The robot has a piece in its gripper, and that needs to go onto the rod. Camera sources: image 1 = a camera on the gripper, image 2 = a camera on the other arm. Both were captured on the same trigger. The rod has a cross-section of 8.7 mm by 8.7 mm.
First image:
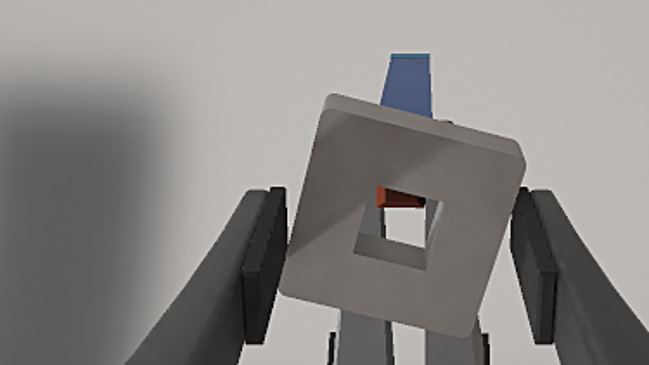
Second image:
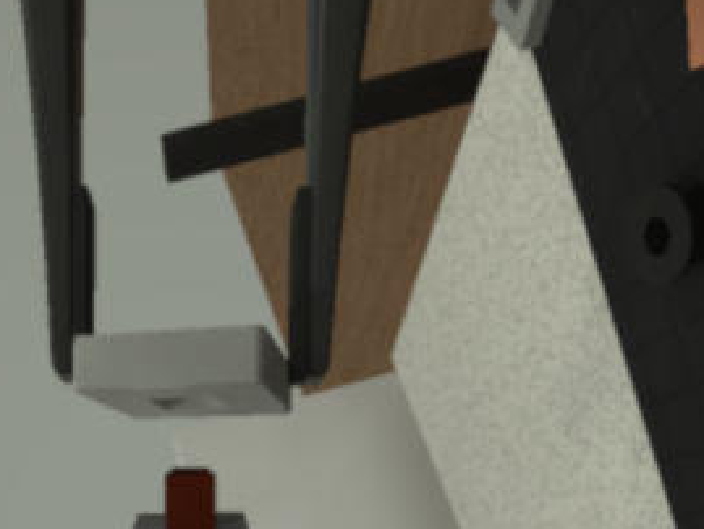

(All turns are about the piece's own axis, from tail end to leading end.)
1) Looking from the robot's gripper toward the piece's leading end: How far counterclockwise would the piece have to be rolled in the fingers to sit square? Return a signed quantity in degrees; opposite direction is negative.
+15

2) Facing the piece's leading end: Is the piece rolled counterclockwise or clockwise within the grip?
counterclockwise

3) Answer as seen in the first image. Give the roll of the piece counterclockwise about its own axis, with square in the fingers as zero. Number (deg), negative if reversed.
-15

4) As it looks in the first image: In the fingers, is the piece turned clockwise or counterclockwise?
clockwise
